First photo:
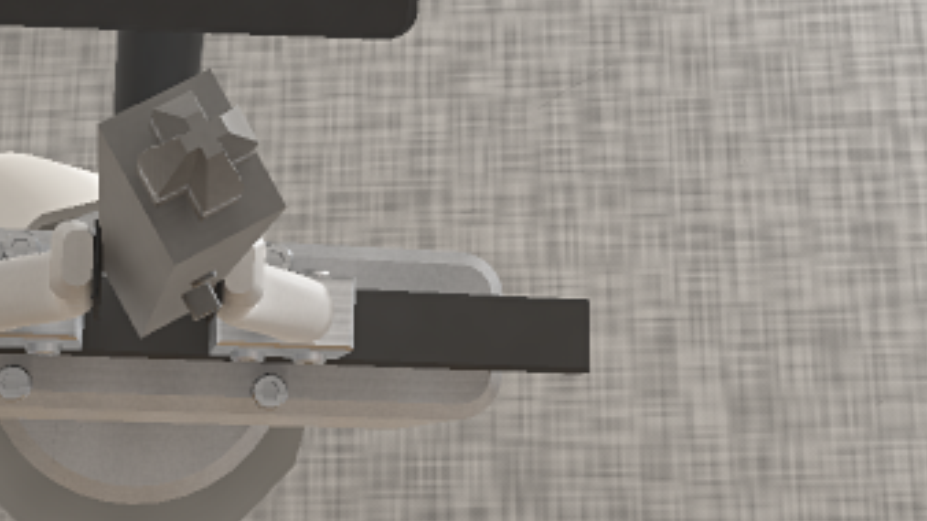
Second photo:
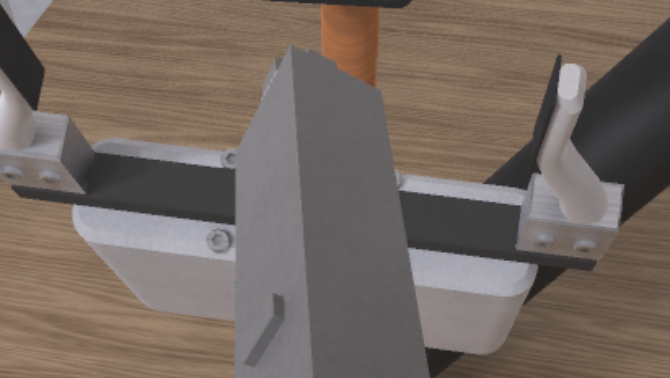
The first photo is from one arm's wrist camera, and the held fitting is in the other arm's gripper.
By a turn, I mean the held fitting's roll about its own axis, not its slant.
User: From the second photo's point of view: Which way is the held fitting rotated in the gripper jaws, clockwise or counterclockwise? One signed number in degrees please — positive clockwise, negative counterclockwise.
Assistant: +31.1
